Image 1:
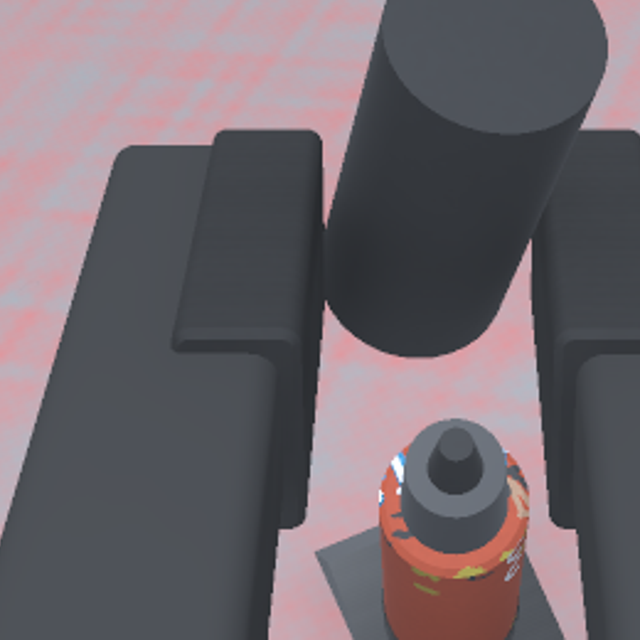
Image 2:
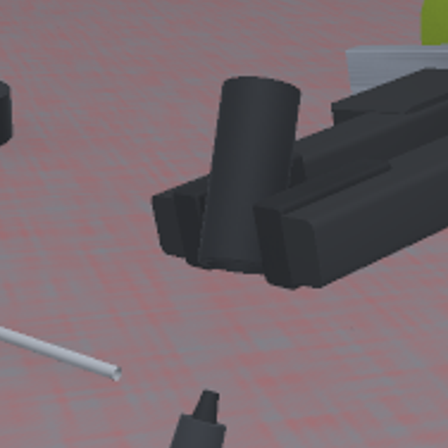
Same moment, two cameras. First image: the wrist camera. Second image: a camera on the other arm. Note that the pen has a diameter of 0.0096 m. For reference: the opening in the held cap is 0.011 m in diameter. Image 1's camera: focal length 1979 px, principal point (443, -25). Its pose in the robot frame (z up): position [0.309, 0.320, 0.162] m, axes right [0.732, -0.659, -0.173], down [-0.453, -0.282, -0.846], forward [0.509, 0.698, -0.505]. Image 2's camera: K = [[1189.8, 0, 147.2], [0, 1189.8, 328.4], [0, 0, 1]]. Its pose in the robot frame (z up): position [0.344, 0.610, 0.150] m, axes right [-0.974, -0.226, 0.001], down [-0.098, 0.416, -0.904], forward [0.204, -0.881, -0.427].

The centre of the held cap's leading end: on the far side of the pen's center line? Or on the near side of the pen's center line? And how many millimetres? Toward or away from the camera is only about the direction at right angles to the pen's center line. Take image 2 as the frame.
near side, 5.8 mm
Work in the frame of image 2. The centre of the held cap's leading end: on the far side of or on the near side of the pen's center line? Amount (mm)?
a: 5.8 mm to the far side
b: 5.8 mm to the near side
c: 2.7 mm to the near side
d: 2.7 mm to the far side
b
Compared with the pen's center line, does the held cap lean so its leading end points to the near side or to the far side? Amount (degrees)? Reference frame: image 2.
near side, 6°
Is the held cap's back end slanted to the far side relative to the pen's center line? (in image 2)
yes
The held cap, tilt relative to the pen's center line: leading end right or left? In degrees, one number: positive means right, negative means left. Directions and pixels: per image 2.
7
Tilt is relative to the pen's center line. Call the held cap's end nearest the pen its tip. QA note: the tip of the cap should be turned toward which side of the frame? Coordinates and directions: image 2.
Left
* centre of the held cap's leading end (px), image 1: (411, 272)
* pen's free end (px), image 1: (456, 444)
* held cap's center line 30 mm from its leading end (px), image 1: (488, 54)
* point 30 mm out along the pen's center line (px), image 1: (461, 289)
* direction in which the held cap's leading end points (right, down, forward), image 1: [-0.17, 0.57, 0.80]
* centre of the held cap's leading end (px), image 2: (237, 267)
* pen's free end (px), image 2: (211, 391)
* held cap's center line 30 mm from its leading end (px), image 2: (259, 101)
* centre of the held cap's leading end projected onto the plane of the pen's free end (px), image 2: (203, 391)
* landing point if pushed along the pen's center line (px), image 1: (413, 389)
